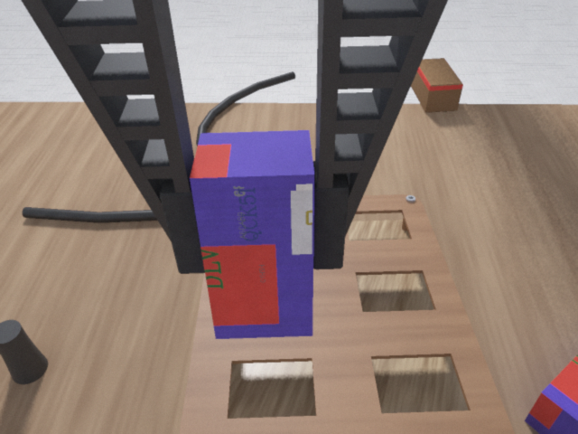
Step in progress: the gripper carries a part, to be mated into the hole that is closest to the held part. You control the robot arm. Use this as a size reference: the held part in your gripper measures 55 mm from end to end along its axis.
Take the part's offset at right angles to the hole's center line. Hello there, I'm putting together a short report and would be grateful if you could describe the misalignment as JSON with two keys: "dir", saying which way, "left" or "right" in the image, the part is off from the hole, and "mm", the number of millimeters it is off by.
{"dir": "left", "mm": 1}
